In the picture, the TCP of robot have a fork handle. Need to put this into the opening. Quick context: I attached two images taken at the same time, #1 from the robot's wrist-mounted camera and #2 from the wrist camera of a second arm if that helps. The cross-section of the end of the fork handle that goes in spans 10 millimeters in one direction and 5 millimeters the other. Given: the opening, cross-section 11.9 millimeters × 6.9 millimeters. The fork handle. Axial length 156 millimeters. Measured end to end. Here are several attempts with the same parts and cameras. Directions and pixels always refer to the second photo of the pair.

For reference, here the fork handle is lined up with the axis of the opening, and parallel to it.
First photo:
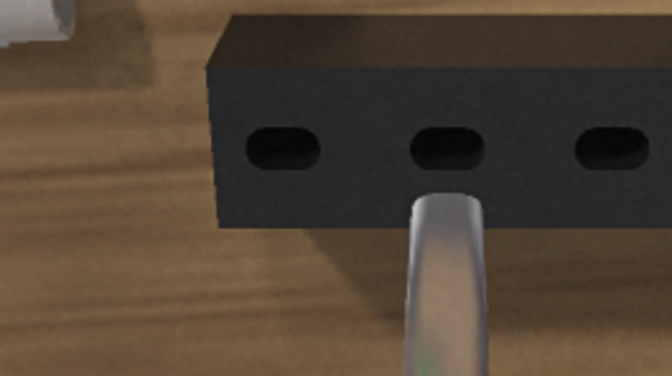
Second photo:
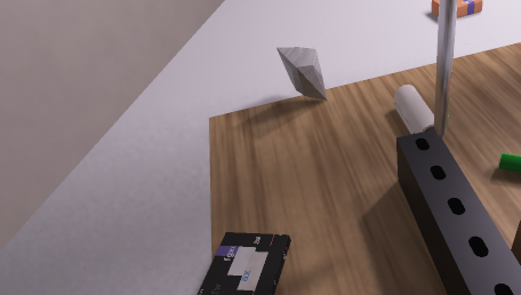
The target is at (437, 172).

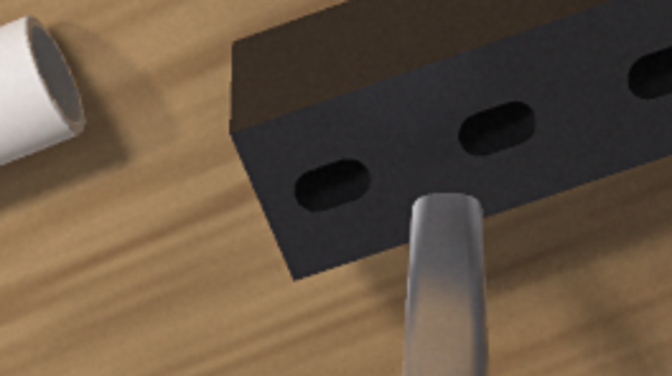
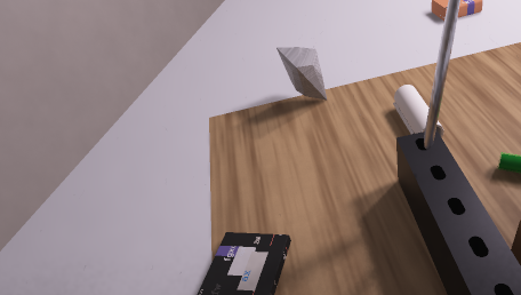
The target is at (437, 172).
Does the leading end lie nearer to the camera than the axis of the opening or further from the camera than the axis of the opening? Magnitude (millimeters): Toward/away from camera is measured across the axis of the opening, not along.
8.1 mm further
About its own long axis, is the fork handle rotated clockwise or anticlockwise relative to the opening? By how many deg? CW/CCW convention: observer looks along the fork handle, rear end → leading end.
18° clockwise
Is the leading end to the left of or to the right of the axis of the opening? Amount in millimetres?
6.3 mm left
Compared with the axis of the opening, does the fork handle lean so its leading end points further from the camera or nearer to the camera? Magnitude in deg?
6° nearer

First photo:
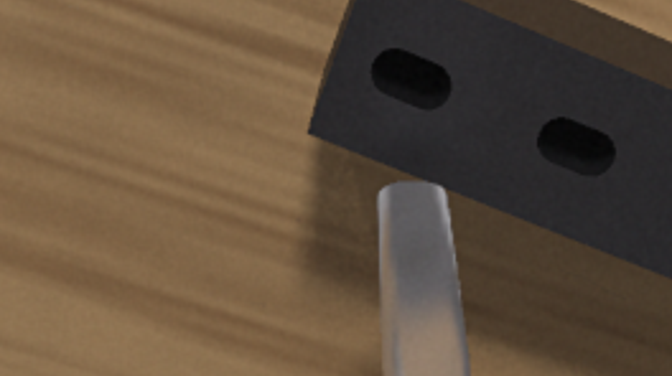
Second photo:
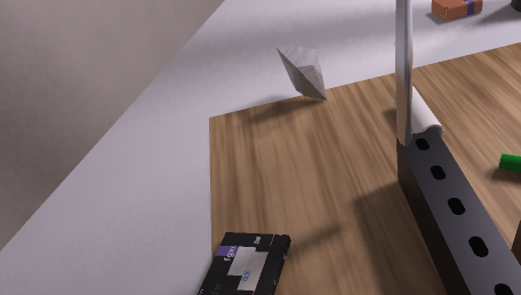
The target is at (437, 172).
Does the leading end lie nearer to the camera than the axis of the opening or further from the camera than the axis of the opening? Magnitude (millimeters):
15.3 mm further
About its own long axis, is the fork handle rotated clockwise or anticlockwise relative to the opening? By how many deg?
22° anticlockwise
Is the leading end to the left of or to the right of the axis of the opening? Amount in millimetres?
19.0 mm left
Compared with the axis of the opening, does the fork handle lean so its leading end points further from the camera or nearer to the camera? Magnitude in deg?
3° further

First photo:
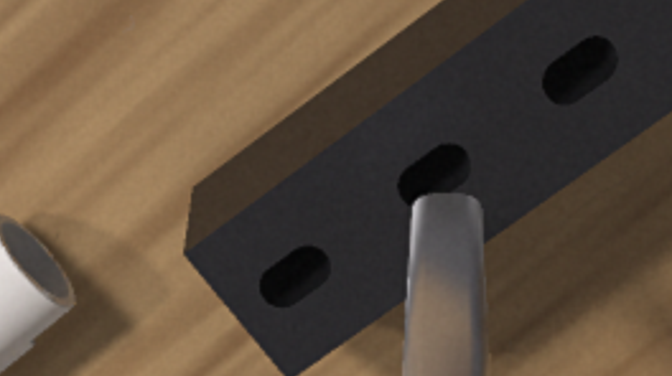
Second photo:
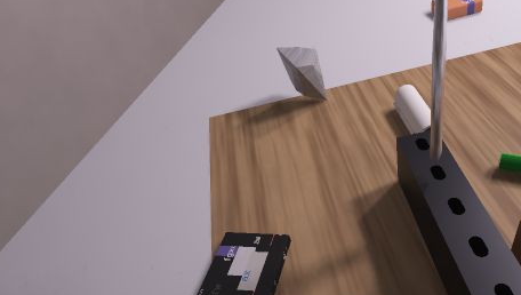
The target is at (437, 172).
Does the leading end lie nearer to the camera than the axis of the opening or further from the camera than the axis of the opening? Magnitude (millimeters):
0.7 mm nearer
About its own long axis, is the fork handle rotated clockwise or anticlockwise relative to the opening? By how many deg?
35° clockwise
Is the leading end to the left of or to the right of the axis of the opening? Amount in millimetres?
1.5 mm left
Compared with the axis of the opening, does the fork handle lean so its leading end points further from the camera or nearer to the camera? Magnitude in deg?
6° nearer
